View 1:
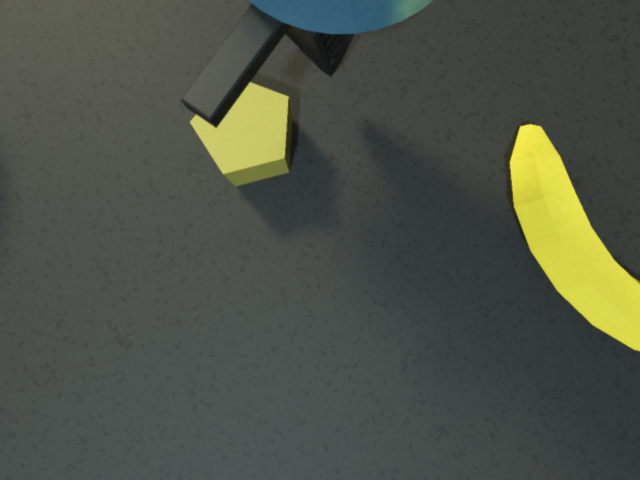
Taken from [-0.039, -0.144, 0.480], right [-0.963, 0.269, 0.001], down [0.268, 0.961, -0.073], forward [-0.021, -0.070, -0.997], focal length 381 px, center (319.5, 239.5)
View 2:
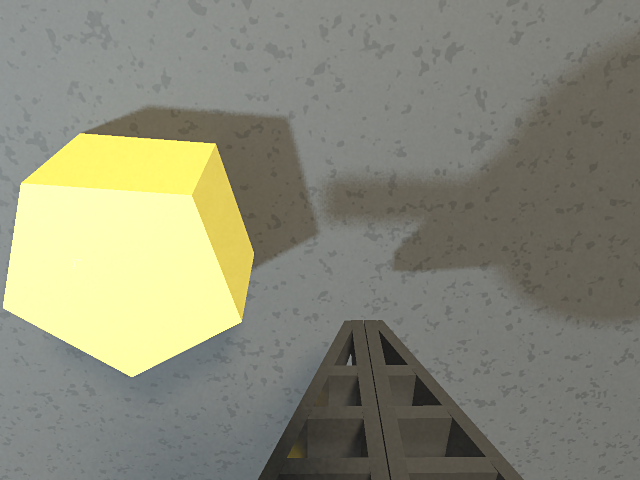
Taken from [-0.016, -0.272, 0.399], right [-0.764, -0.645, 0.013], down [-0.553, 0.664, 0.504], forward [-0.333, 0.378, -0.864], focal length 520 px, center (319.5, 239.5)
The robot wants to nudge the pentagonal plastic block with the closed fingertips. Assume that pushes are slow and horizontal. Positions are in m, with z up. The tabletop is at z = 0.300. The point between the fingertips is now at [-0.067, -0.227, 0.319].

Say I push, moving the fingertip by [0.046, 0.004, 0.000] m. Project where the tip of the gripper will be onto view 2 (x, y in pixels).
[150, 214]

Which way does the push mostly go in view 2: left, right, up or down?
left

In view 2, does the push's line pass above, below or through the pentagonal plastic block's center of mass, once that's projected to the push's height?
Above it

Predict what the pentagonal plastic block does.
It slides, and turns counterclockwise by about 20° (seen from above).

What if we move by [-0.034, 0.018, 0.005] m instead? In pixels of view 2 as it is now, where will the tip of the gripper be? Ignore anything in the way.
[422, 464]
